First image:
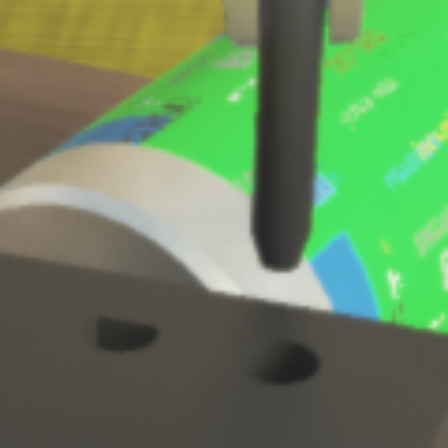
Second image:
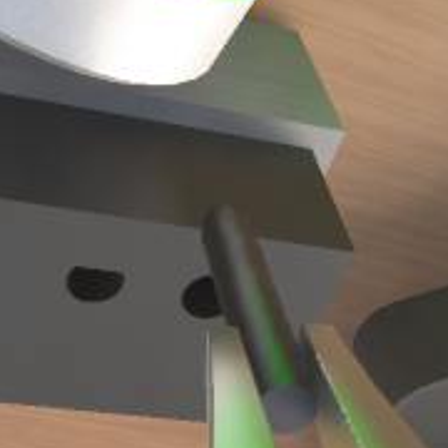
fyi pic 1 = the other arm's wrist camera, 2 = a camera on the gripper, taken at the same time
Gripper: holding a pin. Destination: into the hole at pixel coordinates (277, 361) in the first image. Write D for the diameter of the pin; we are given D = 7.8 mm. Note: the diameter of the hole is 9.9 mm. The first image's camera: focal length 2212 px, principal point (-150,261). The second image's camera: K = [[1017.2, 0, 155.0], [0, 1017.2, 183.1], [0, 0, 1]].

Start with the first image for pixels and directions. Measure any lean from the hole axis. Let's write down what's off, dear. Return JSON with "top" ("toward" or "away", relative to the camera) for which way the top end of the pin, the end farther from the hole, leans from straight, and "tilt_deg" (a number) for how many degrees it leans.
{"top": "away", "tilt_deg": 6}

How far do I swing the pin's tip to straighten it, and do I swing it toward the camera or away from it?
6°, away from the camera

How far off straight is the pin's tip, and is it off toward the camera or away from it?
6°, toward the camera

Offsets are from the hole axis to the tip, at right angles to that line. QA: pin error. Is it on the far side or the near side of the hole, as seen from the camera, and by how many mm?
Far side, 19.0 mm

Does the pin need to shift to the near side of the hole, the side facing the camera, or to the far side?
near
